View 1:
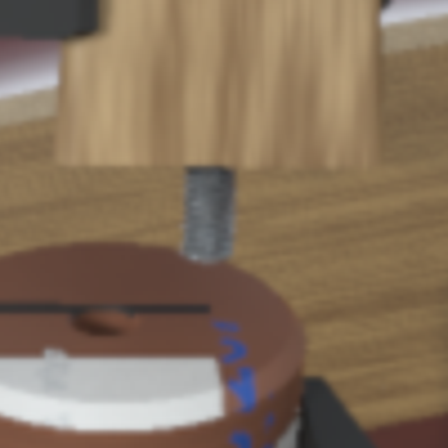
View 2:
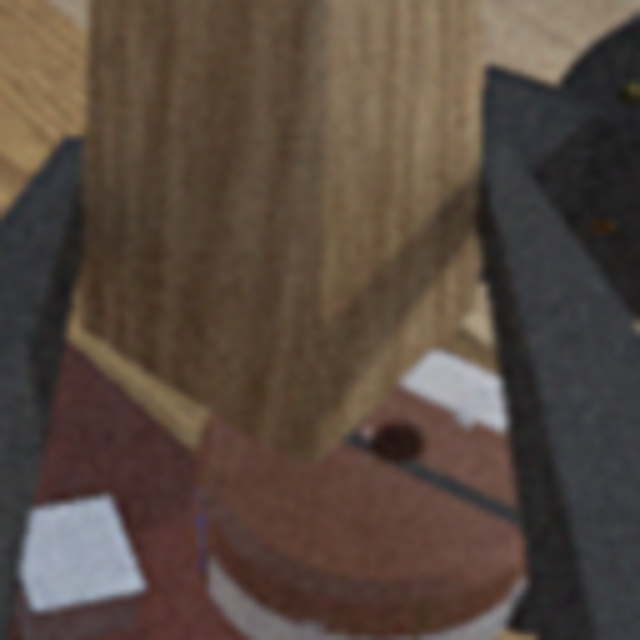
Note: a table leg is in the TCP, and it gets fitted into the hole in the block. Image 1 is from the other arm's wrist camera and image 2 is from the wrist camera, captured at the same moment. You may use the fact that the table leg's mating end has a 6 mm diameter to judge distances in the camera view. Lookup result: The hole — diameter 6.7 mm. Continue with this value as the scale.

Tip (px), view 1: (207, 253)
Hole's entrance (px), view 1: (103, 319)
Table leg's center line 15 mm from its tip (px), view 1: (211, 123)
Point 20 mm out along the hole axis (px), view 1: (106, 140)
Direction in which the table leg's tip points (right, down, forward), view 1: [0.01, 0.94, 0.34]
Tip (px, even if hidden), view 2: (279, 405)
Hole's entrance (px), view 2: (395, 440)
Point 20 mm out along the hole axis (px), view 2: (412, 309)
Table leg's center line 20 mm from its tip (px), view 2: (282, 274)
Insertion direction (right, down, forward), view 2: [-0.02, 0.90, 0.43]
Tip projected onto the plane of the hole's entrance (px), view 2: (277, 433)
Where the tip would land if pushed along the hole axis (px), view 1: (205, 290)

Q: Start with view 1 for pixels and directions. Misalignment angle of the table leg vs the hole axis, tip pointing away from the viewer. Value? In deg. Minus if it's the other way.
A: -3

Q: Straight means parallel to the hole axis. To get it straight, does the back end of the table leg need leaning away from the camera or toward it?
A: Toward the camera

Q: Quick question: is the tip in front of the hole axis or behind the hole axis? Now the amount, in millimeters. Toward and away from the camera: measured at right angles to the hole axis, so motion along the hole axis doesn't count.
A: 8 mm behind

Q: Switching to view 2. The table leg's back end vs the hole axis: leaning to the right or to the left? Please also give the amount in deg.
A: 1° left
